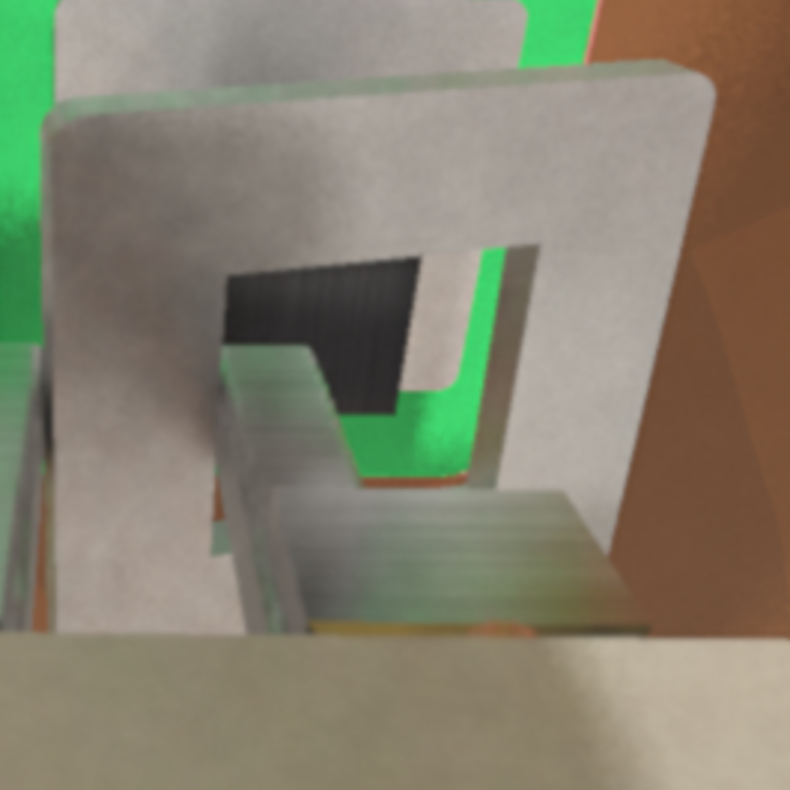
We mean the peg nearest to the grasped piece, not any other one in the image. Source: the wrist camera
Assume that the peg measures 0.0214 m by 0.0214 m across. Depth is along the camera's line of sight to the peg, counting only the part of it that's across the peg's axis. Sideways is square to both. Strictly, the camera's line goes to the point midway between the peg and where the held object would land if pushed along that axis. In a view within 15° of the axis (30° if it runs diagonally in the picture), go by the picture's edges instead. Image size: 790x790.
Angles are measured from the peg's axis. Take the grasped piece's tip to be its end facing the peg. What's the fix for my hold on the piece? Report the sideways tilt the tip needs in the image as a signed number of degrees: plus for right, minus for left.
14°
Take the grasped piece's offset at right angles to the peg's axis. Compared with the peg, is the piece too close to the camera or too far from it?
Too close
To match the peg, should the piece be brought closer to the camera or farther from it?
Farther
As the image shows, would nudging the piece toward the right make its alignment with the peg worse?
Yes
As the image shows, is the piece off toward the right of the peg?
Yes
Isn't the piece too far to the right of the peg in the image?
Yes
